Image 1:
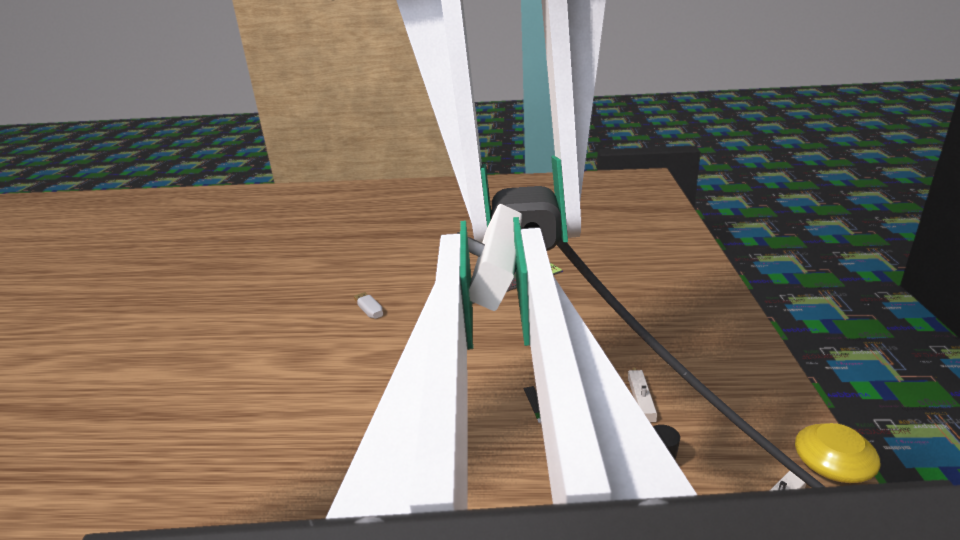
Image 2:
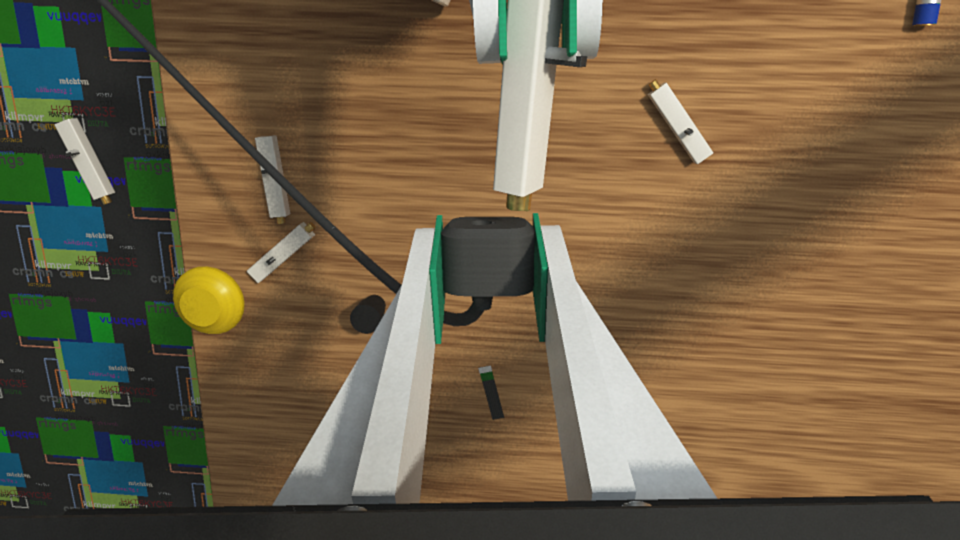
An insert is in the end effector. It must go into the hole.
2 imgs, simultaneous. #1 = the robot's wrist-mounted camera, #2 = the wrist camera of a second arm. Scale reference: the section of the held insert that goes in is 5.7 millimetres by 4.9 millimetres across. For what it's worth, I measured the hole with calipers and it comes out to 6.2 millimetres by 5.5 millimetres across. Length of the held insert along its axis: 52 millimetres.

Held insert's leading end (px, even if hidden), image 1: (504, 219)
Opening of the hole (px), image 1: (531, 229)
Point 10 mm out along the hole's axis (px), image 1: (533, 243)
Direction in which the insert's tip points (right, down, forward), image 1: [0.11, -0.37, 0.92]
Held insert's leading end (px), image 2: (516, 207)
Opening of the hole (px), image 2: (481, 222)
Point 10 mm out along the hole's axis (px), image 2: (480, 181)
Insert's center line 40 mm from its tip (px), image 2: (534, 20)
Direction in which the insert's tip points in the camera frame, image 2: [-0.07, 0.91, 0.41]
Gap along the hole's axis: 4.8 mm
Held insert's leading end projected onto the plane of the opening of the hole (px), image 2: (516, 228)
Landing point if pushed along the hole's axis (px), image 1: (504, 212)
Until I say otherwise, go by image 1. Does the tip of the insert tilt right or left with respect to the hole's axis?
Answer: Right
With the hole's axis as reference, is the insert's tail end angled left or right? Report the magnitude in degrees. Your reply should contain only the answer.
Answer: Left, 4 degrees
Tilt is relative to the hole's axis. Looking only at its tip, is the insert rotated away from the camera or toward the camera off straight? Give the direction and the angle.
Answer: Away from the camera, 7°
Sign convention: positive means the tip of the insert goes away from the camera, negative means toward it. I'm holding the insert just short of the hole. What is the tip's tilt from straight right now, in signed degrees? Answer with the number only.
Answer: 7
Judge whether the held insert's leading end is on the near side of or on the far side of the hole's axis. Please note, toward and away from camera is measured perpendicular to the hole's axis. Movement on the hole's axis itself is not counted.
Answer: Near side
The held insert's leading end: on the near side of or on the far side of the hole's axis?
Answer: Near side
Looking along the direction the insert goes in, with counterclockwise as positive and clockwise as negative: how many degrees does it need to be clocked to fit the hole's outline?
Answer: 28°
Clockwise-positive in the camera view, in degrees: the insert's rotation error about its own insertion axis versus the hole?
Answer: 28°
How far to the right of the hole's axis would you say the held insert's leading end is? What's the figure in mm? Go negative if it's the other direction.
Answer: -8.1
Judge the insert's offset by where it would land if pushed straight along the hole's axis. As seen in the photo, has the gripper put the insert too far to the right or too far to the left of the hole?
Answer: It has put it too far to the left.
